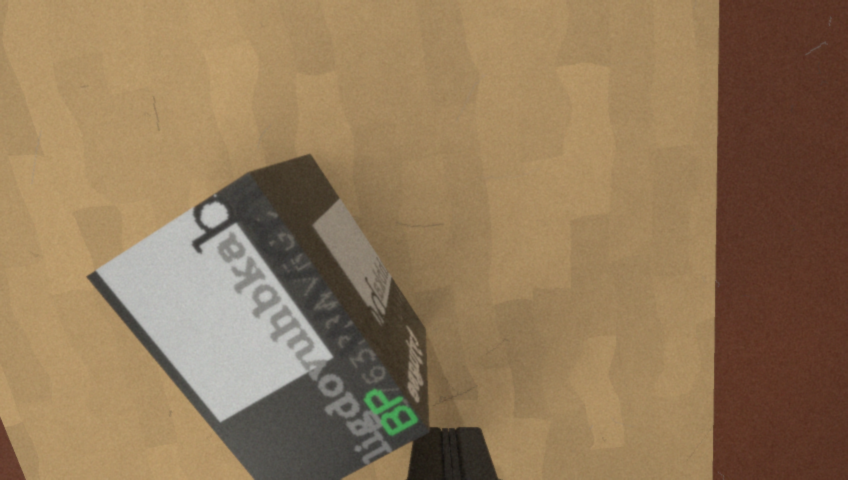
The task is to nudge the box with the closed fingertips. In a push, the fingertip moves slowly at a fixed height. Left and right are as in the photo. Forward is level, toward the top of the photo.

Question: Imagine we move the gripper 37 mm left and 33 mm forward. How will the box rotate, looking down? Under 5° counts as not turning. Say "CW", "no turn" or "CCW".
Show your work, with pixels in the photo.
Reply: The push goes from (447, 455) to (327, 362).
In the photo, it goes mostly left.
The center of mass is at (297, 309). Projected to the push's height, it's at (309, 290).
The push's line passes below the center of mass.
Pushing left, below the center of mass, turns it clockwise.
Answer: CW
